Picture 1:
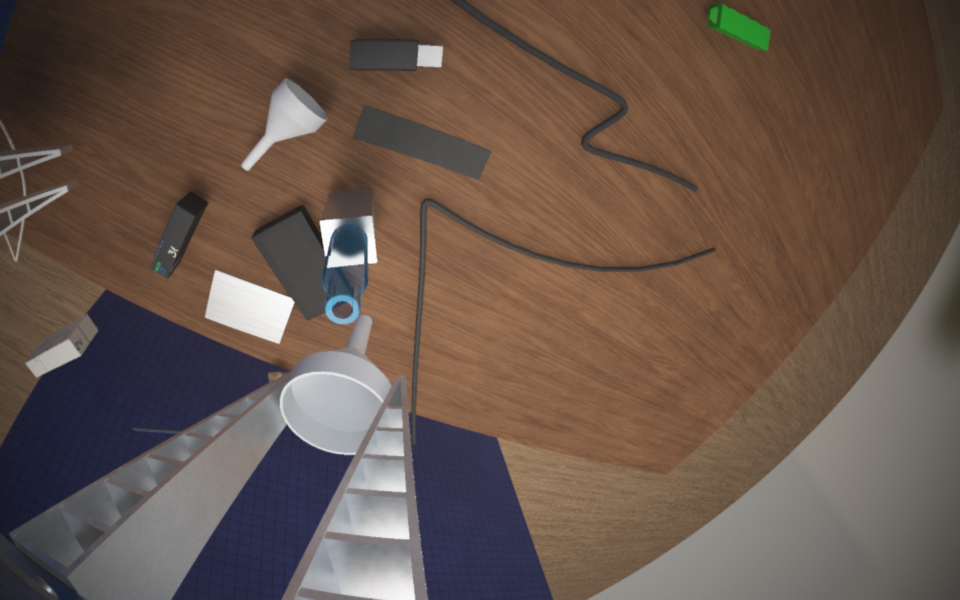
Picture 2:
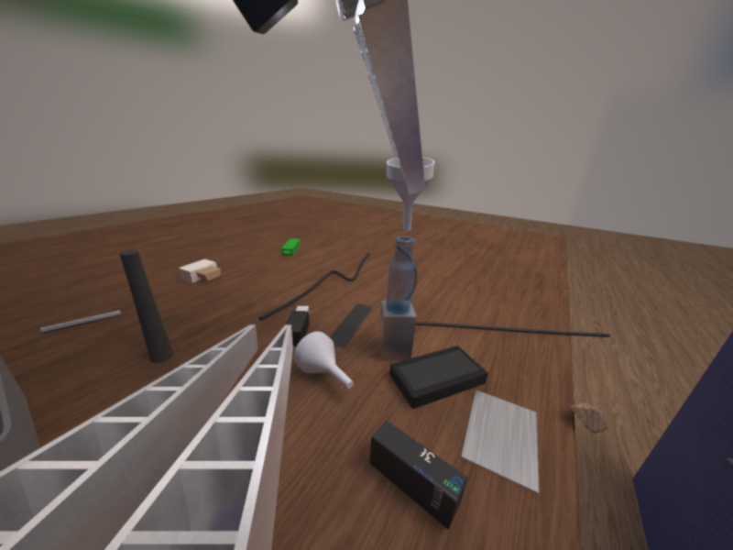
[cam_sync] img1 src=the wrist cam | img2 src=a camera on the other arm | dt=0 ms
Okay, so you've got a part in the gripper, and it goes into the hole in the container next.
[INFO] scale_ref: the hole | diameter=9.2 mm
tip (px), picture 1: [364, 321]
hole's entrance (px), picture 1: [342, 310]
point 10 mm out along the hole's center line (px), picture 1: [341, 323]
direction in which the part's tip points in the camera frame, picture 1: [-0.06, -0.49, 0.87]
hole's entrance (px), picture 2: [404, 238]
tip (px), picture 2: [406, 229]
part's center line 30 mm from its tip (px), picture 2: [408, 195]
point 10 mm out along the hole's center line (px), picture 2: [406, 227]
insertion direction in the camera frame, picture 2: [-0.04, 0.91, 0.41]
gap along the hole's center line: 6.1 mm
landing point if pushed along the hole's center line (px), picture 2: [406, 235]
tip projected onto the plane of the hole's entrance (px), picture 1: [364, 313]
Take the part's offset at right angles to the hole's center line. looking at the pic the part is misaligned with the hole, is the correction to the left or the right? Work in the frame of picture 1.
to the left
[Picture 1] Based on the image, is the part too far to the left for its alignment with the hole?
No
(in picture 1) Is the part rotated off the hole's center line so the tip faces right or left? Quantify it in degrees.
right, 11°
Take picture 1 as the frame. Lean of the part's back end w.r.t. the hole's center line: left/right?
left
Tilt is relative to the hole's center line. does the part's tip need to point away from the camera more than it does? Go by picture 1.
no
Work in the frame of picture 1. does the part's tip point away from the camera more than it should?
yes
